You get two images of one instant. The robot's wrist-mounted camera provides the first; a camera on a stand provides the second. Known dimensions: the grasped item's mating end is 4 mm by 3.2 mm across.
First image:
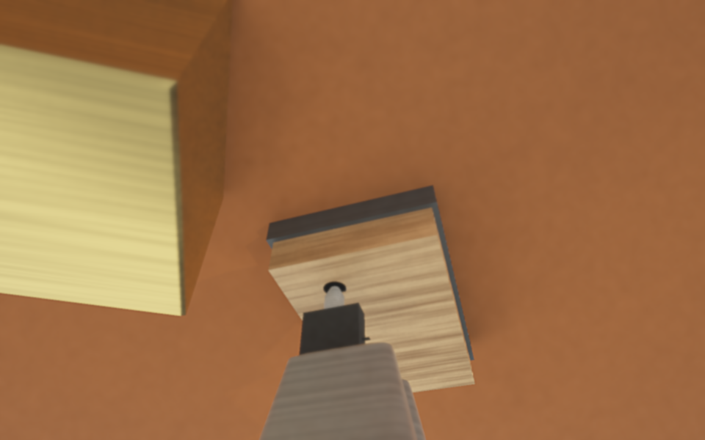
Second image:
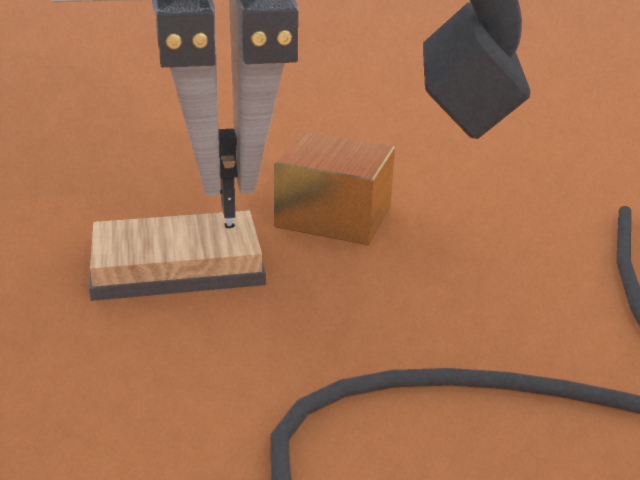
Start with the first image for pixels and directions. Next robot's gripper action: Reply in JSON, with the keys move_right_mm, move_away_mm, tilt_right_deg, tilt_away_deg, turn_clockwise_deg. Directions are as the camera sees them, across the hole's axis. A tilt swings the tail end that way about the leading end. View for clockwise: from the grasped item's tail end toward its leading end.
{"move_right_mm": 0.0, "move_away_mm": 0.0, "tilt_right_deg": 0, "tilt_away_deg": 0, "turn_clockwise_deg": 0}
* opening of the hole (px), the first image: (334, 288)
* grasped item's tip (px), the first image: (334, 289)
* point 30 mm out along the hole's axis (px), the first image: (329, 438)
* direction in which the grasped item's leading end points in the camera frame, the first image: [0.00, -0.69, 0.73]
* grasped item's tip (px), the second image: (228, 225)
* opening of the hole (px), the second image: (228, 225)
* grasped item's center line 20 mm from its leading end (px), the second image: (227, 178)
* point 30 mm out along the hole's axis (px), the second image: (226, 153)
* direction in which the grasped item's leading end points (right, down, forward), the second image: [-0.02, 0.87, 0.50]
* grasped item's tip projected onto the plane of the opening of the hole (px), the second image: (228, 225)
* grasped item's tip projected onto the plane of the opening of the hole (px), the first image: (334, 288)
